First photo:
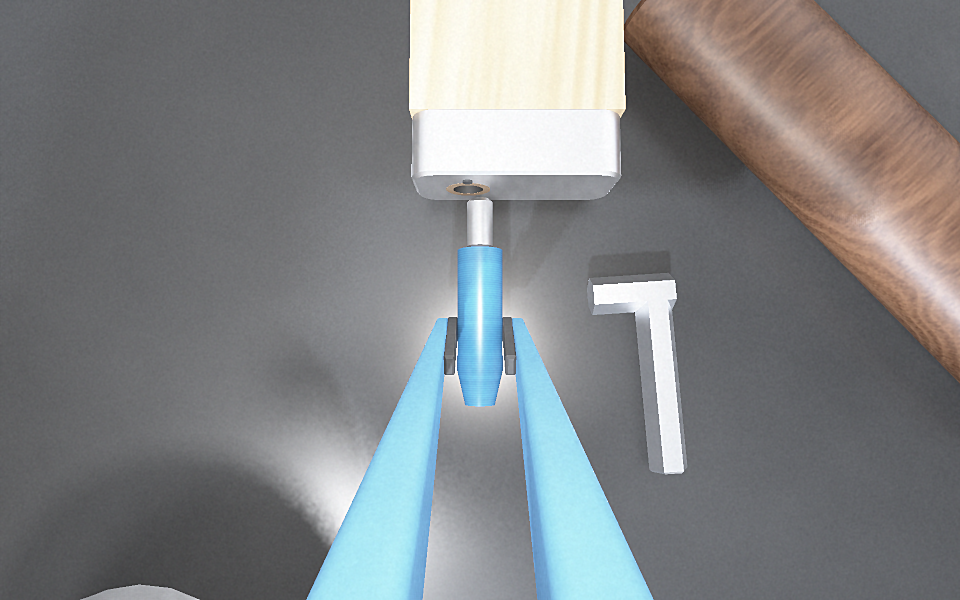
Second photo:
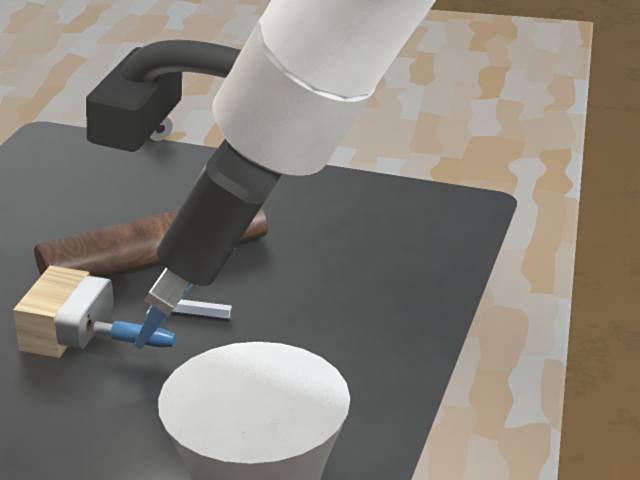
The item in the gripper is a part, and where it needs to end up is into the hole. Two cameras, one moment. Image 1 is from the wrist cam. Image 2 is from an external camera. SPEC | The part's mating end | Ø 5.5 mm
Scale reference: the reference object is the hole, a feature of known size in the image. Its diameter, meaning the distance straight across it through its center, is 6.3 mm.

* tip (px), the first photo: [479, 199]
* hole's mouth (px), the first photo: [468, 189]
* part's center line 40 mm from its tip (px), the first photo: [479, 388]
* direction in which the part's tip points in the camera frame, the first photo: [0.00, -1.00, 0.09]
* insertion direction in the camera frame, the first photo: [0.00, -1.00, 0.09]
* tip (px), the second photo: [94, 326]
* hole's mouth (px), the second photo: [89, 325]
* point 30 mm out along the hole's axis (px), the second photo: [144, 335]
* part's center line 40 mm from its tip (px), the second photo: [168, 339]
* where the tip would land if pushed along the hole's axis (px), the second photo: [91, 326]
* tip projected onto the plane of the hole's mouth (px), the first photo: [479, 192]
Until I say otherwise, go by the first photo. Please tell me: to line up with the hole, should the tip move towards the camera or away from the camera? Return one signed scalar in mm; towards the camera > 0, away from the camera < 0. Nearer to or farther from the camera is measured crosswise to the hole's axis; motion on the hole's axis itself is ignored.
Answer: 2.1
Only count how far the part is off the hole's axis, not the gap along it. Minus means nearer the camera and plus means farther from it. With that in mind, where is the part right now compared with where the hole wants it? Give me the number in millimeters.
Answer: +2.1 mm
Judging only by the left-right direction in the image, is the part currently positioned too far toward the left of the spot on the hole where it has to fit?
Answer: No
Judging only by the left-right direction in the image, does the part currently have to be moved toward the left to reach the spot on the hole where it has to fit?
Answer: Yes
